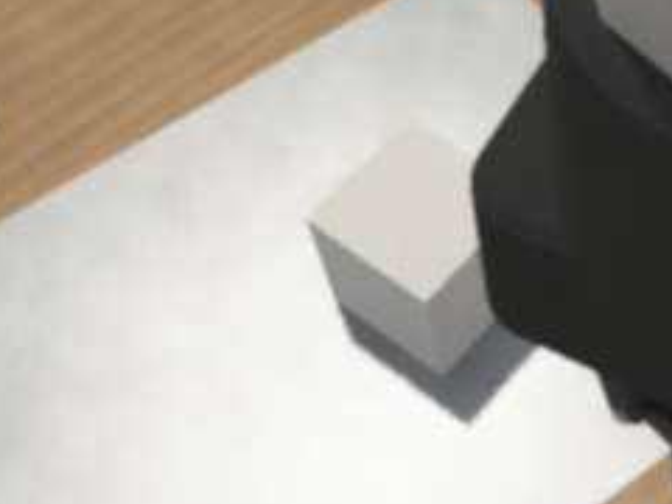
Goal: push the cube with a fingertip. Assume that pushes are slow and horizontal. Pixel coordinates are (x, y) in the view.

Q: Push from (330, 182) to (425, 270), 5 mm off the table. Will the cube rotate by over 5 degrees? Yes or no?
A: No
